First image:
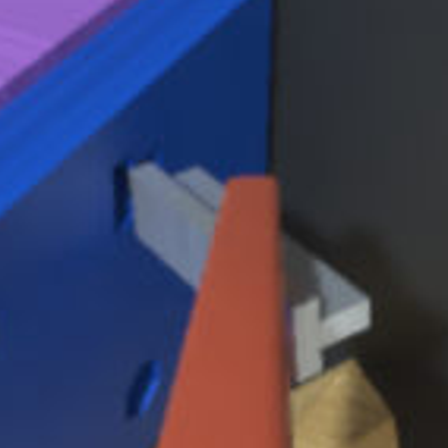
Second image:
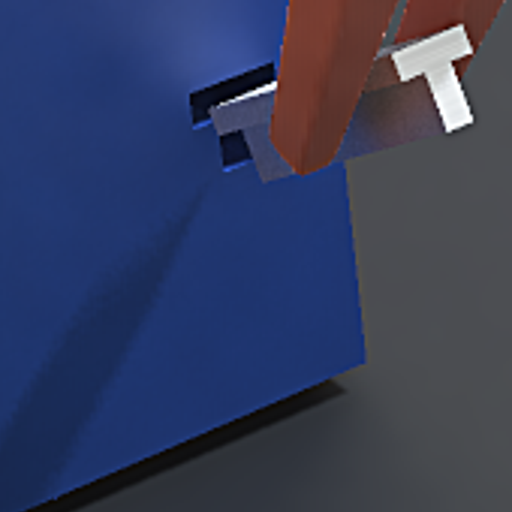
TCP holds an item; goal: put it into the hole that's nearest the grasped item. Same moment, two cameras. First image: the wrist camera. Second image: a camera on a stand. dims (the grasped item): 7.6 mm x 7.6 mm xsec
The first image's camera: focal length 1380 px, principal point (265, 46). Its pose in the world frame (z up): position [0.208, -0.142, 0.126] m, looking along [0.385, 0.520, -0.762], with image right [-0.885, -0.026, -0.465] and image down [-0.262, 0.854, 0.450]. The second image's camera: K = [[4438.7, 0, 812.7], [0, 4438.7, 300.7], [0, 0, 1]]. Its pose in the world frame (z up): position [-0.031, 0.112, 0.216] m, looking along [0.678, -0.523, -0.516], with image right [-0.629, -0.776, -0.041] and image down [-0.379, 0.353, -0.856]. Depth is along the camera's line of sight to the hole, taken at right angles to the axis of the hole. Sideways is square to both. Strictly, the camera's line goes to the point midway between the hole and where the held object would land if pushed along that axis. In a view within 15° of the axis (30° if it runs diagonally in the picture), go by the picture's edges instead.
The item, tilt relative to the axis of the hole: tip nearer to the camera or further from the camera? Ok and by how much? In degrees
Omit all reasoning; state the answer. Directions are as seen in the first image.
further, 27°
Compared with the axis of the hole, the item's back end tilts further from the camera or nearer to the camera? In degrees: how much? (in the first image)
nearer, 27°
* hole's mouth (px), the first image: (137, 181)
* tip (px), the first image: (166, 190)
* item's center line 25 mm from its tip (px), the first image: (309, 309)
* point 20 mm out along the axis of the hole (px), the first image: (314, 243)
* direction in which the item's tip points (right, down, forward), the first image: [-0.55, -0.33, 0.77]
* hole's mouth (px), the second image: (237, 121)
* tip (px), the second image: (258, 136)
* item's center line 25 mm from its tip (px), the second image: (419, 89)
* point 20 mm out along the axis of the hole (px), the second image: (365, 205)
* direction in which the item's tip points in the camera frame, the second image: [-0.63, 0.13, 0.77]
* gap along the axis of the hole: 0.0035 m
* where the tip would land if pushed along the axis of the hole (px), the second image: (237, 122)
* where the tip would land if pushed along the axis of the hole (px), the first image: (137, 180)
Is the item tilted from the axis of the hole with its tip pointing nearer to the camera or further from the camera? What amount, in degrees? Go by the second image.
further, 17°
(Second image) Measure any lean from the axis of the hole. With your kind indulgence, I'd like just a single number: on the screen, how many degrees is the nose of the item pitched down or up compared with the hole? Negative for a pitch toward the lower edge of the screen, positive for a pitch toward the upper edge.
-25°
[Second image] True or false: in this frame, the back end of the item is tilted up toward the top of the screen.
True
